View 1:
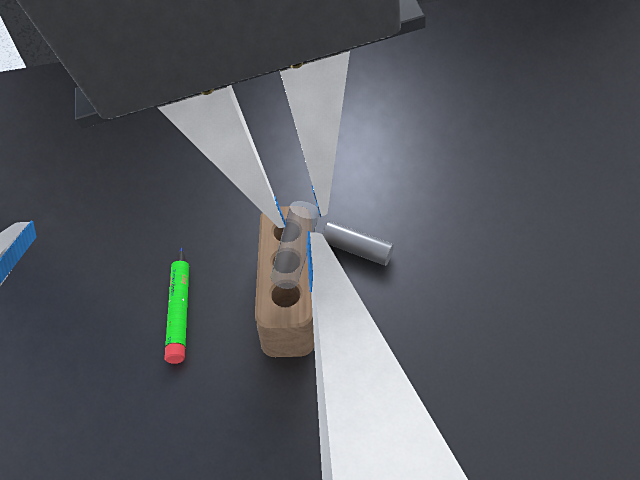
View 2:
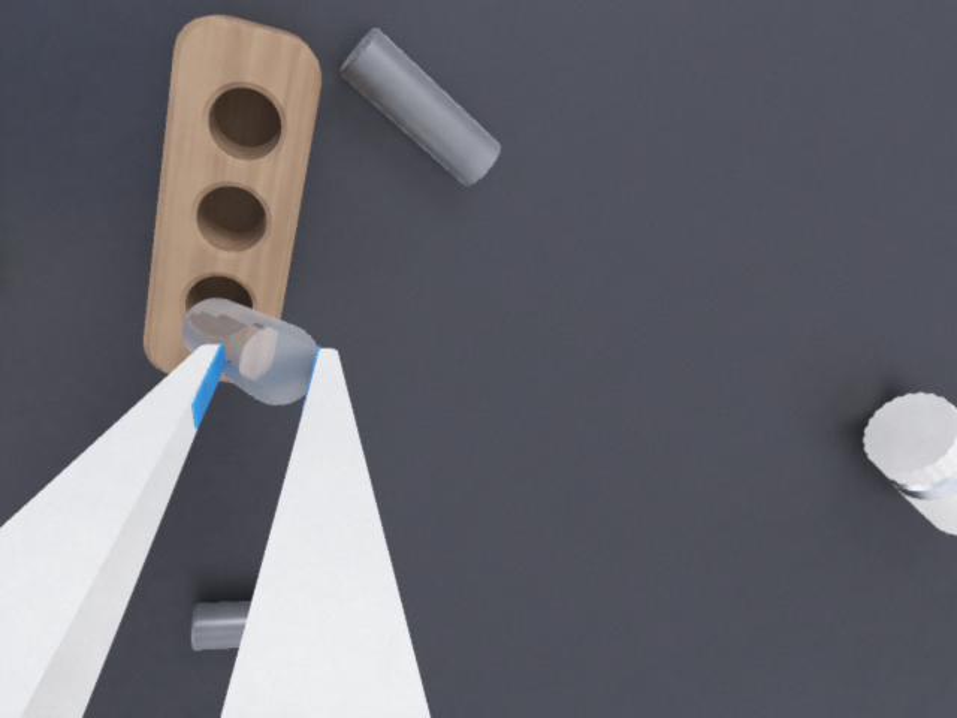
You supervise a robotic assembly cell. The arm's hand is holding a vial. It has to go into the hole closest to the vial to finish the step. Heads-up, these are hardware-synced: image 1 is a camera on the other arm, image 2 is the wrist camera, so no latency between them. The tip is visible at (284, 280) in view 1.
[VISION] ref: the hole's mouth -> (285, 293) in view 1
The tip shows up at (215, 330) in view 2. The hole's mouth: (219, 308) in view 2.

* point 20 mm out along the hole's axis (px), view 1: (283, 275)
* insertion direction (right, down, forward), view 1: [0.02, 0.62, 0.78]
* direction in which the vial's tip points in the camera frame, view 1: [-0.26, 0.79, 0.55]
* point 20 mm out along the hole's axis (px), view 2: (213, 335)
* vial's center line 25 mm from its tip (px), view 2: (243, 344)
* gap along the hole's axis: 0.0153 m
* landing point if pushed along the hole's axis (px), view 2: (219, 309)
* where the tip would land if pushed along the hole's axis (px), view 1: (285, 293)
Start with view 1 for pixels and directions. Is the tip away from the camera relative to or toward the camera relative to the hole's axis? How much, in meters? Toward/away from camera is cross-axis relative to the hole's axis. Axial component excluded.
0.0004 m toward
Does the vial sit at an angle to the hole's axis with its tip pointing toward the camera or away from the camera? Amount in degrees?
14.7° toward
